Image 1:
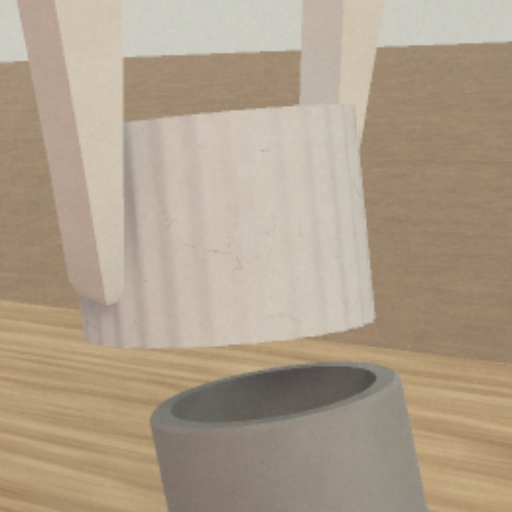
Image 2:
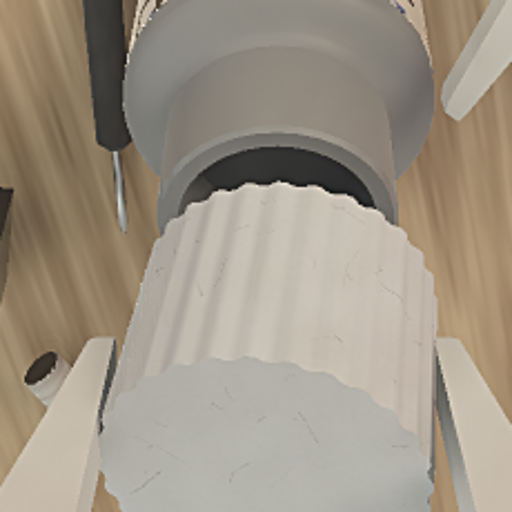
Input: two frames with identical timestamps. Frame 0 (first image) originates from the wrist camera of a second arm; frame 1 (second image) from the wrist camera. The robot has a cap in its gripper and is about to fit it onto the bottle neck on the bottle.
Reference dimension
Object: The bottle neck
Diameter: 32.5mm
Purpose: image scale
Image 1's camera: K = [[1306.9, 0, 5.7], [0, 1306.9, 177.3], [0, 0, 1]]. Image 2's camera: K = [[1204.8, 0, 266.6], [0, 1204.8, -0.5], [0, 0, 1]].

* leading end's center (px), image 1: (227, 327)
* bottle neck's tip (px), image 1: (271, 392)
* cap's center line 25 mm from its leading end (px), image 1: (209, 138)
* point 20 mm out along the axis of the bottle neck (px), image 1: (241, 241)
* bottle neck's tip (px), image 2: (277, 222)
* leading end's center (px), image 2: (290, 294)
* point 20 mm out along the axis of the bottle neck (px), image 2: (276, 340)
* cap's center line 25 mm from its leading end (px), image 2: (264, 458)
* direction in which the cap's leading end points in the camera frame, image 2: [0.13, -0.52, 0.84]
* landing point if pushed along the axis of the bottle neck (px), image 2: (290, 243)
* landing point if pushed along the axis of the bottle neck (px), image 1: (240, 395)
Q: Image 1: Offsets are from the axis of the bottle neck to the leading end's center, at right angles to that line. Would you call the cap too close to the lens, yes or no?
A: No
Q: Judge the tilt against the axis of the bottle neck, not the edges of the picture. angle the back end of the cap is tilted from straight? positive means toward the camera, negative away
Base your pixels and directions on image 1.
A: -3°
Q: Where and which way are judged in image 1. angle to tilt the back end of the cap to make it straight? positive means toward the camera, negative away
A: +3°
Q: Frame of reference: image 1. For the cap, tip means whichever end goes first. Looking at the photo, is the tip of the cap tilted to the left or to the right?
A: To the left.
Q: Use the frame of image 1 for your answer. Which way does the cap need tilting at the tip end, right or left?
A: Right
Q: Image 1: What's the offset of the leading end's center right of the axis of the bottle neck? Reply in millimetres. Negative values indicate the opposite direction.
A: -4
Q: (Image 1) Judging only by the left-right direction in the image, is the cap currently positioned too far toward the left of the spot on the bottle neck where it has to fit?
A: Yes
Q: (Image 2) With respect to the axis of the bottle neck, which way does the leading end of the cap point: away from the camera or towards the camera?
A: away
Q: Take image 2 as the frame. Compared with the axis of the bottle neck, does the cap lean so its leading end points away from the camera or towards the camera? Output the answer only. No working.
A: away
